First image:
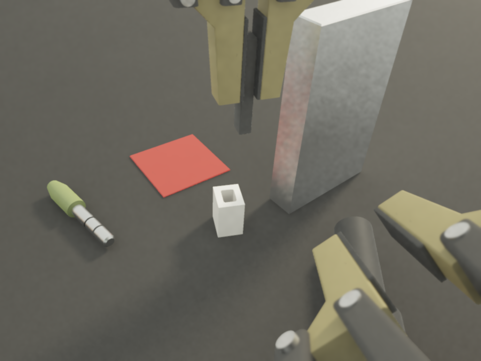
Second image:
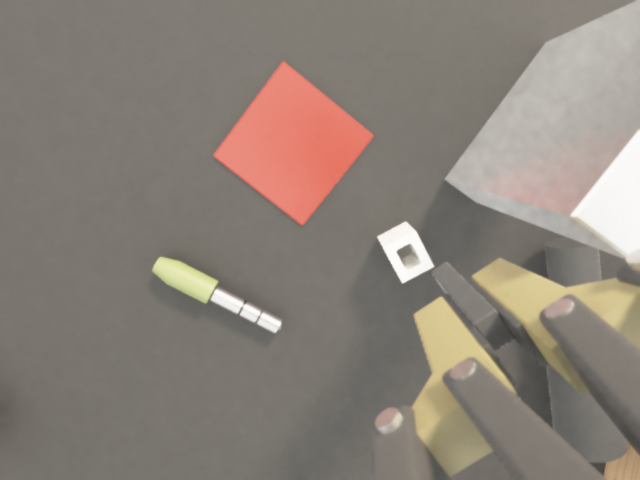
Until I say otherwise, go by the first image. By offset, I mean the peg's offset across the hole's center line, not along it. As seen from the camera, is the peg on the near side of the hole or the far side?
far
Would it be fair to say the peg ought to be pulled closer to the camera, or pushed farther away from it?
pulled
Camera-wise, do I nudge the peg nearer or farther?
nearer
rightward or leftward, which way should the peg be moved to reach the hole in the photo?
leftward
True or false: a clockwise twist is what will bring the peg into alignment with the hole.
True
